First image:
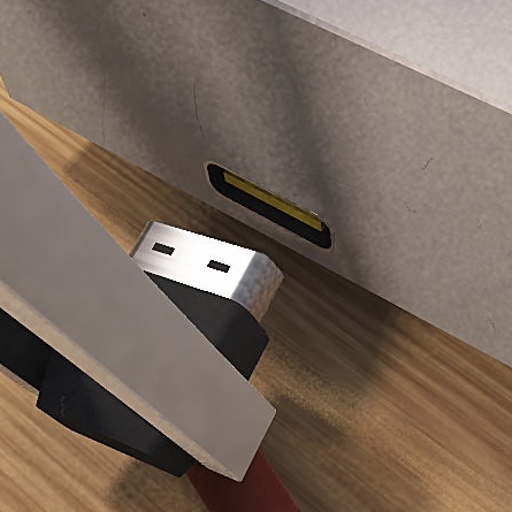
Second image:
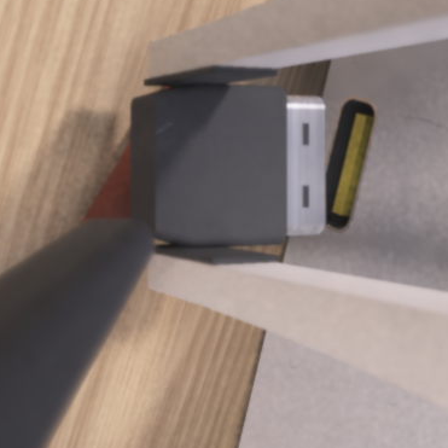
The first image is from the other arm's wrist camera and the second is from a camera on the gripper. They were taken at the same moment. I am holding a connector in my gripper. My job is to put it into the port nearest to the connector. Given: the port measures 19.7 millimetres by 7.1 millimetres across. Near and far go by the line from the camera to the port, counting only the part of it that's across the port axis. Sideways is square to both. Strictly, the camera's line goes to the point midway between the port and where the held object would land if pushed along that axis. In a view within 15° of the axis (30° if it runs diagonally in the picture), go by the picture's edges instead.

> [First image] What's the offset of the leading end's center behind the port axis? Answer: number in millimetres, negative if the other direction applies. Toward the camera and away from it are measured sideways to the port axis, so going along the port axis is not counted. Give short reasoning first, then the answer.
The first image: leading end at (215, 247), port at (268, 205)
The second image: leading end at (312, 165), port at (345, 164)
Let g be the gap along the axis, d the offset away from the first image's camera, and s the offset to the right in the first image
s ≈ -1.9 mm
In the first image it looks 8.2 mm out along the axis: 0.91 g + 0.43 d = 8.2
In the second image it looks 0.7 mm across the axis (down is positive): -0.58 d + 0.81 s = 0.7
Solving: g = 10.8 mm, d = -3.9 mm
So: -3.9
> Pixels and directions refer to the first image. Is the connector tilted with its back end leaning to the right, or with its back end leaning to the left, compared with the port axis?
right
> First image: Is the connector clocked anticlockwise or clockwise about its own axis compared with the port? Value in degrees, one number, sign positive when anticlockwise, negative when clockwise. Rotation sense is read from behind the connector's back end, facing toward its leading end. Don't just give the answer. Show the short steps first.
Across its leading end, its midline runs from (155, 229) to (279, 267)
Matched to the port, that would run from (148, 220) to (284, 276)
So it's rolled about 14° anticlockwise
So: +14
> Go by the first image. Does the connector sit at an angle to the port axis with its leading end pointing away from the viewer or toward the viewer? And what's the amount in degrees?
toward, 5°
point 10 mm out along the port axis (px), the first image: (223, 261)
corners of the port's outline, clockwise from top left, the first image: (205, 158), (330, 223), (332, 253), (211, 189)
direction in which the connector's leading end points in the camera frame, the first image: [0.42, -0.82, 0.39]
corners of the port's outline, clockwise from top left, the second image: (344, 96), (378, 105), (346, 233), (314, 219)
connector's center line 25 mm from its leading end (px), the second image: (152, 165)
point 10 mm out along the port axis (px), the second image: (297, 159)
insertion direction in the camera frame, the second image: [0.83, 0.07, 0.56]
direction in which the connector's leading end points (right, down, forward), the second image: [0.92, 0.00, 0.40]
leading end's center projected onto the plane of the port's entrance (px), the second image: (365, 170)
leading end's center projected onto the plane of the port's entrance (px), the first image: (265, 187)
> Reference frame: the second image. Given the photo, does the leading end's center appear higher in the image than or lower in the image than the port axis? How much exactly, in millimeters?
lower, 0.7 mm
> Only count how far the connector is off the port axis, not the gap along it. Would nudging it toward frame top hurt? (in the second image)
No
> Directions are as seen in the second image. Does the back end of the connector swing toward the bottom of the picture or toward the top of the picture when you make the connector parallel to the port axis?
up
